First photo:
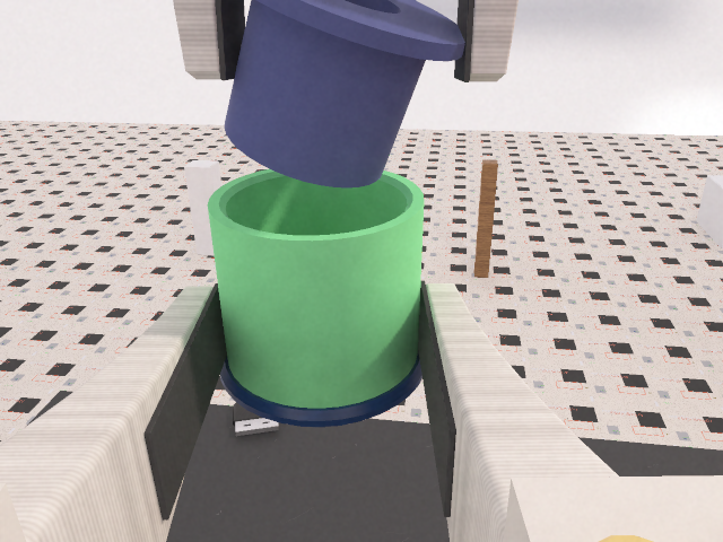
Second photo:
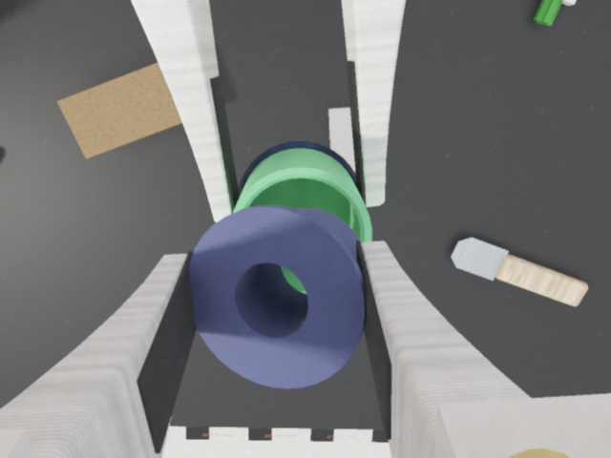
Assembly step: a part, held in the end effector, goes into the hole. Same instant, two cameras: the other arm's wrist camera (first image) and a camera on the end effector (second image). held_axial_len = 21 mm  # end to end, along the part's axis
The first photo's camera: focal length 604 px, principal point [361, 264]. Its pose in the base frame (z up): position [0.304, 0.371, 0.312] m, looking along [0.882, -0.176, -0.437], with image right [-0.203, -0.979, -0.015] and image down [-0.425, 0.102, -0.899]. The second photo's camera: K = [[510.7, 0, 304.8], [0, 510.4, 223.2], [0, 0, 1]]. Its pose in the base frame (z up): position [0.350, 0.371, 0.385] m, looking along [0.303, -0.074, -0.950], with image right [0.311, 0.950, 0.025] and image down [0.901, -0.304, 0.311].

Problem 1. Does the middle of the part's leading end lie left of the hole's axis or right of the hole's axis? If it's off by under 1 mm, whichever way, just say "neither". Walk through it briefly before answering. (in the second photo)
Leading end at [310, 264], hole at [300, 237]
Gap along the axis ≈ 6.4 mm
Pushed straight in, it lands at [309, 253]
Its miss has a component of 8.2 px right
Scale that way ≈ 4.7 px/mm
Offset = 8.2 / 4.7 = 1.7 mm
Answer: right
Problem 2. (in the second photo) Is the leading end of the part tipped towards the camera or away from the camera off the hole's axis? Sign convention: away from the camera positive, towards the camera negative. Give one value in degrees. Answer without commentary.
5
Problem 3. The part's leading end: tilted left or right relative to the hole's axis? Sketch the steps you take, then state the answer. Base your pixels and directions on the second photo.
Leading end at [310, 264]
20 mm back along its center line: [273, 298]
If it were straight, that would be at [313, 309]
The difference has a component of 39.9 px left
At about 6.05 px/mm, that's 39.9 / 6.05 = 6.6 mm
Its back end leans asin(6.6 / 20) = 19° that way, so its leading end points right
Answer: right
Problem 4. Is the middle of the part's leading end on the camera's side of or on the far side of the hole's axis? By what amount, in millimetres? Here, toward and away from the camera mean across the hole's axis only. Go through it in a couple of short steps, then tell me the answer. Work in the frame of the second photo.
The second photo: leading end at [310, 264], hole at [300, 237]
The first photo: leading end at [306, 144], hole at [316, 196]
Let g be the gap along the axis, d the offset away from the second photo's camera, and s the offset to the right in the second photo
s ≈ 1.7 mm
In the second photo it looks 5.3 mm out along the axis: 0.32 g + 0.95 d - 0.02 s = 5.3
In the first photo it looks 7.3 mm out along the axis: 0.94 g + 0.34 d + 0.05 s = 7.3
Solving: g = 6.4 mm, d = 3.4 mm
Answer: 3.4 mm to the far side
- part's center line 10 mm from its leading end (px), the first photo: [326, 78]
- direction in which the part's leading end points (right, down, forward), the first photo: [-0.32, 0.79, 0.52]
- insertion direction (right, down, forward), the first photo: [0.01, 0.89, 0.45]
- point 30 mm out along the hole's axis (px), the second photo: [302, 299]
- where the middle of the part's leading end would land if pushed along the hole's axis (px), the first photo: [308, 187]
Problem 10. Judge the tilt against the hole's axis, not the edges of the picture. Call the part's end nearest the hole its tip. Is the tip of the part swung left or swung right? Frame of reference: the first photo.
It's swung left.
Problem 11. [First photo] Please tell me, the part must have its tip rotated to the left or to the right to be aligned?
To the right.
